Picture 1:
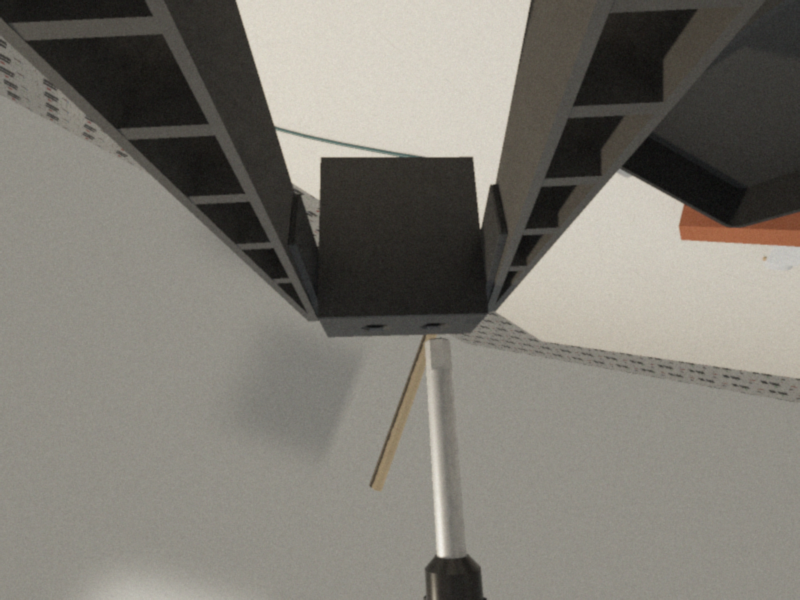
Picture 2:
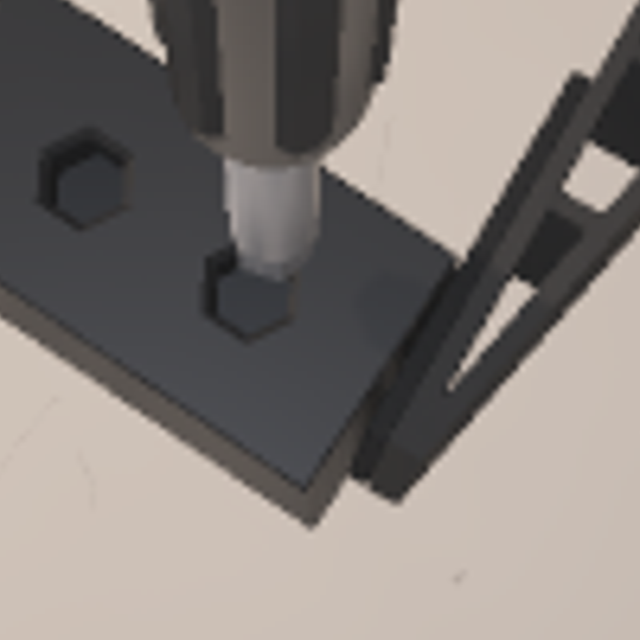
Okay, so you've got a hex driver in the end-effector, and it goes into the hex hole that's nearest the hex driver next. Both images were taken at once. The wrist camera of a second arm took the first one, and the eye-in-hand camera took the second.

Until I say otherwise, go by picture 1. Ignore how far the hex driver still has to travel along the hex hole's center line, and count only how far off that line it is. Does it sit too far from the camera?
No.

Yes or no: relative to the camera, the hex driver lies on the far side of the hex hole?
No

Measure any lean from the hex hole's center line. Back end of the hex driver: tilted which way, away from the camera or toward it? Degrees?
Toward the camera, 2.7°

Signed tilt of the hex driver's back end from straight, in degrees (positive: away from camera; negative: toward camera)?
-2.7°
